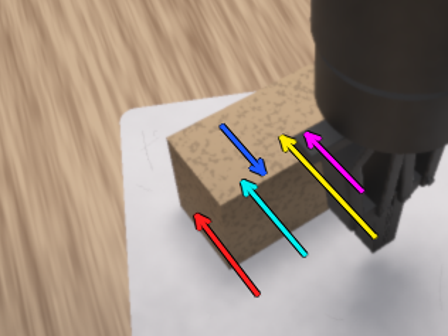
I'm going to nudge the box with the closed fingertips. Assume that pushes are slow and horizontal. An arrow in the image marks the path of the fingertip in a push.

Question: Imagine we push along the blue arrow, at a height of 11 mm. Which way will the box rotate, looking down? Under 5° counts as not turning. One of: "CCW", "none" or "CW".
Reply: none
